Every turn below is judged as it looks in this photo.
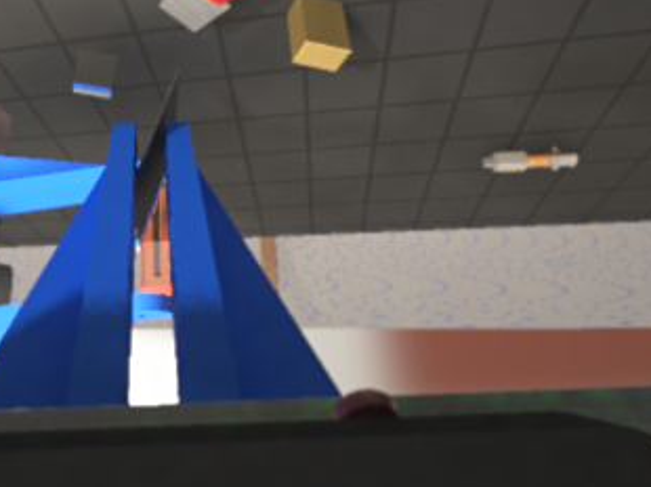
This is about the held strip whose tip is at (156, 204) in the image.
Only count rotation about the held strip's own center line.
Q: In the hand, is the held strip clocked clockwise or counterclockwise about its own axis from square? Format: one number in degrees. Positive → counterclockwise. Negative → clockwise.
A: -20.4
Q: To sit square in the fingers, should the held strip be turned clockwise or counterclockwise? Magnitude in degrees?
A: counterclockwise, 20.4°
